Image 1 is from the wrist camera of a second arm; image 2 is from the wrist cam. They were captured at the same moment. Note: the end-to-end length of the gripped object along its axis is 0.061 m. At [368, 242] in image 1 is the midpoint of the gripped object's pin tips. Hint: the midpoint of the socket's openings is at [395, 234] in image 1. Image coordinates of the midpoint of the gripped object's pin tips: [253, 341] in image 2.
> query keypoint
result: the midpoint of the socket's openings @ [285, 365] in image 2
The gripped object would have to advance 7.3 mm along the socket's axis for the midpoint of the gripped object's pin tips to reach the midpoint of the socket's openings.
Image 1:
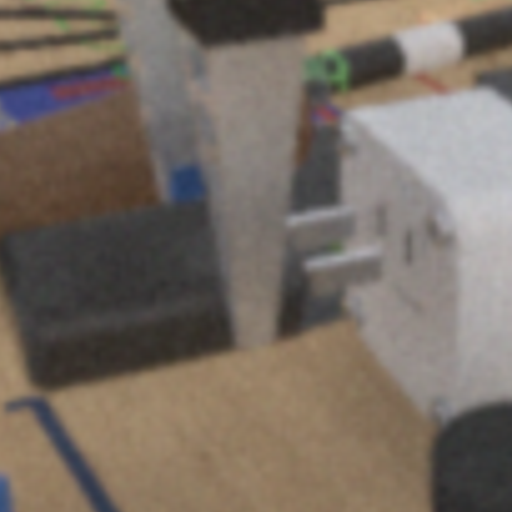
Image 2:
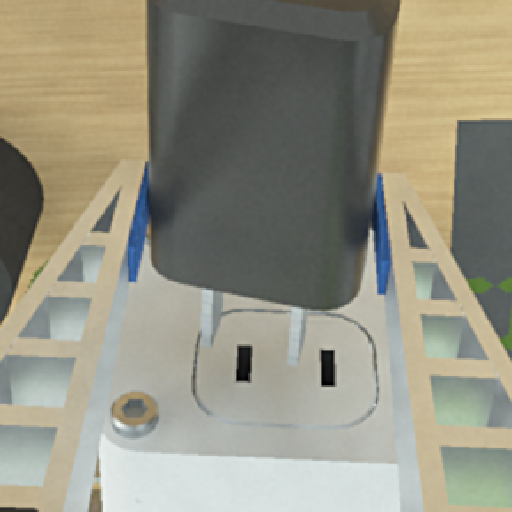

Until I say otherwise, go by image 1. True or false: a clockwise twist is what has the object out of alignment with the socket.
True
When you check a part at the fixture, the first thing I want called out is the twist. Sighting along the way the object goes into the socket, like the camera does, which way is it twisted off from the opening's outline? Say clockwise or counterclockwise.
clockwise
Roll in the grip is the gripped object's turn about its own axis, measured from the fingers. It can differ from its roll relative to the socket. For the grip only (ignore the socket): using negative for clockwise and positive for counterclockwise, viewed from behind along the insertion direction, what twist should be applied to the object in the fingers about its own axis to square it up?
11°
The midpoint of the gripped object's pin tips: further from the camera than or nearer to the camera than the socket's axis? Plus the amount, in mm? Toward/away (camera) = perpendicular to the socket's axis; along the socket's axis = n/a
nearer, 5.5 mm
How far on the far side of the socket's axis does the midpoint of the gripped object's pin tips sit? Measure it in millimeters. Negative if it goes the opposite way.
-5.5
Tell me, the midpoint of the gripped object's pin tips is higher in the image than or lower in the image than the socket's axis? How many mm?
lower, 0.4 mm
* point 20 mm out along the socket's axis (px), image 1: [289, 256]
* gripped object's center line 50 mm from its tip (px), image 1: [78, 301]
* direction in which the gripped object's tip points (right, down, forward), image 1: [0.90, -0.21, 0.39]
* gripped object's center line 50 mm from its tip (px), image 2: [271, 53]
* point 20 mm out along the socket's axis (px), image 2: [293, 268]
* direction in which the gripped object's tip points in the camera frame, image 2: [-0.06, 0.85, 0.52]
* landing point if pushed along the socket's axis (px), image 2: [252, 375]
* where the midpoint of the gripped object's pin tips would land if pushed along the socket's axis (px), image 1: [406, 234]
